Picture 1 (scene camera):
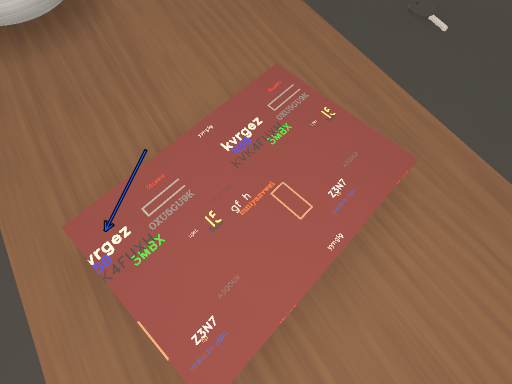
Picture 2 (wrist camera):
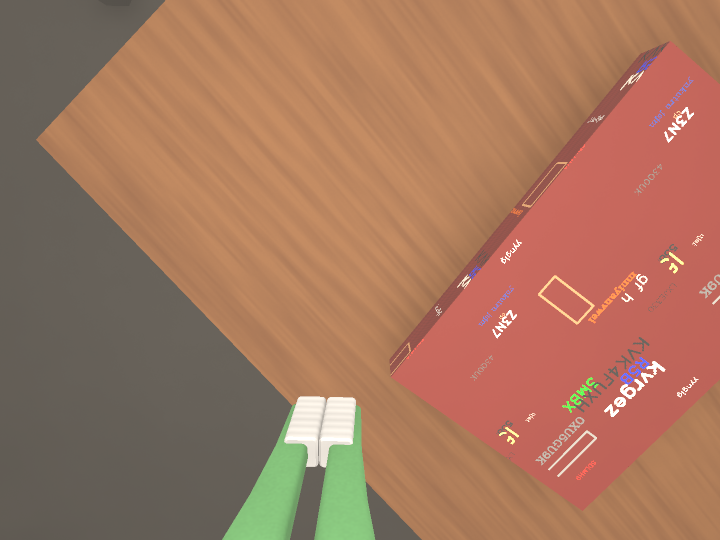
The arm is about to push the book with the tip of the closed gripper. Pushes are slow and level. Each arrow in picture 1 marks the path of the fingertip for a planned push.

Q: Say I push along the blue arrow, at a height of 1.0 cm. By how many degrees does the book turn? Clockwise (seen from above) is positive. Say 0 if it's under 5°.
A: -10
